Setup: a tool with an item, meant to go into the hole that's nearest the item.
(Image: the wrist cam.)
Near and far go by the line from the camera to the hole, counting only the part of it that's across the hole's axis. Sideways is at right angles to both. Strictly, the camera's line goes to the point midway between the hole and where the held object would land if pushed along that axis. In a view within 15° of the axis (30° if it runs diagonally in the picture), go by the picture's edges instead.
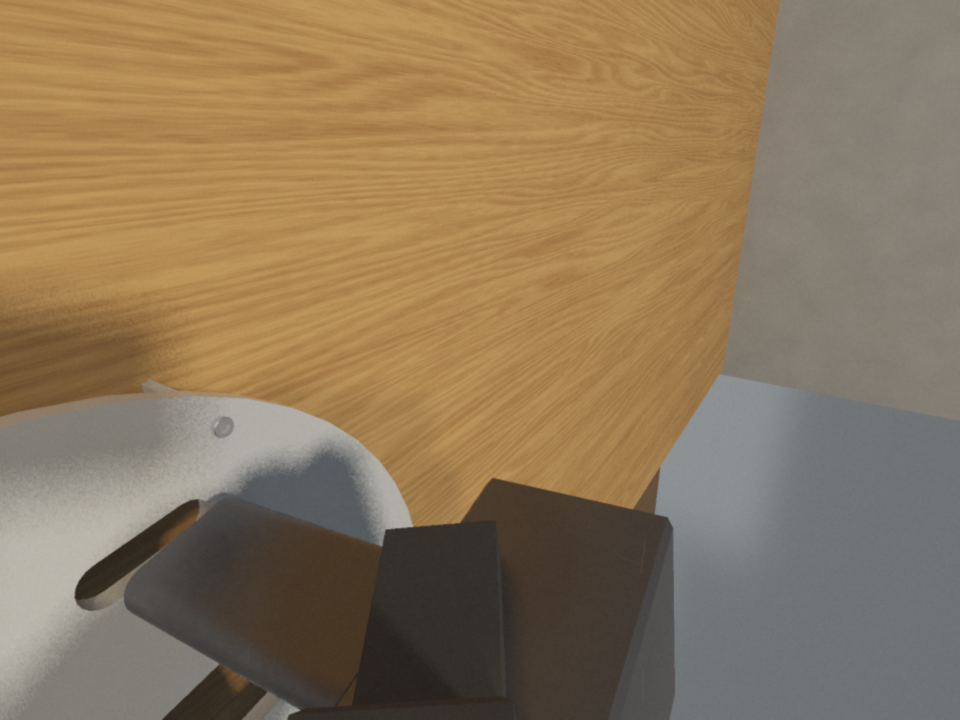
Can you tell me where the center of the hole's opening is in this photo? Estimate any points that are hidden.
[149, 551]
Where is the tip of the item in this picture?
[187, 550]
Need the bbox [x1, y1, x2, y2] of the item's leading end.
[127, 501, 238, 605]
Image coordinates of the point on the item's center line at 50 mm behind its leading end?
[348, 620]
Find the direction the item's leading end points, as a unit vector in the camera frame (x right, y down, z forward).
[-0.87, -0.09, 0.49]
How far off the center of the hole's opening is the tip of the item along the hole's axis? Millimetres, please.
8 mm
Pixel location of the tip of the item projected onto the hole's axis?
[168, 565]
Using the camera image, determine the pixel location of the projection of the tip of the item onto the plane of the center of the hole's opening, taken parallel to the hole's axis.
[168, 537]
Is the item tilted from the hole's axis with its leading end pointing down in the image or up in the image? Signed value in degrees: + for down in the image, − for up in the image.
6
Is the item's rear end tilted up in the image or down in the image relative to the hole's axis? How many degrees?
up, 6 degrees
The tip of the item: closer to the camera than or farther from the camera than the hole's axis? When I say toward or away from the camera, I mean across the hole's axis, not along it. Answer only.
farther
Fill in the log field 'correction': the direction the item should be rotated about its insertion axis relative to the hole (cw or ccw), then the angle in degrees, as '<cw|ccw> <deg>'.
cw 2
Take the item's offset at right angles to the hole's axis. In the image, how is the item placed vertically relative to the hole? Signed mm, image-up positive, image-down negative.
+5 mm
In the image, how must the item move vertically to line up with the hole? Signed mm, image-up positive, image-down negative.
-5 mm
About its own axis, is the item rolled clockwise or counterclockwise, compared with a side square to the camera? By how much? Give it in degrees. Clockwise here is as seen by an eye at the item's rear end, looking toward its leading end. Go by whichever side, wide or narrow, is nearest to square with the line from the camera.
clockwise, 25 degrees
